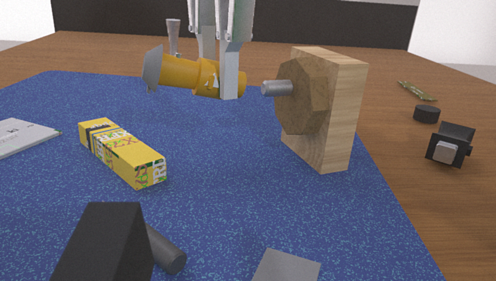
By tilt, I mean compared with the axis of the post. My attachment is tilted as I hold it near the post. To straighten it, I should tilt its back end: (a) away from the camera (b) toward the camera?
b
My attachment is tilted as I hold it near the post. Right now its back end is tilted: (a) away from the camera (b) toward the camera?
a
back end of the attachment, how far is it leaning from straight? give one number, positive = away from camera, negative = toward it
+3°
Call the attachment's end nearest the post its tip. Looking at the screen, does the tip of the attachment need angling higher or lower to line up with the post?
Higher
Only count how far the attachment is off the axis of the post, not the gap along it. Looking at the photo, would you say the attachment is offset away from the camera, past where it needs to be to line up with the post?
Yes
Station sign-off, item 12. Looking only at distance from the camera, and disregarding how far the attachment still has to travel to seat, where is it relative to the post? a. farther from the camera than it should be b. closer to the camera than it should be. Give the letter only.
a
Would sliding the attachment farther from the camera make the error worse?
Yes
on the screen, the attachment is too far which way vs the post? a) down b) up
b
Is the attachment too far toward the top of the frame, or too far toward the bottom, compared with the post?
Too far toward the top
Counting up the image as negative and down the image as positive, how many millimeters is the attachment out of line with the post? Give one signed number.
-3.7 mm
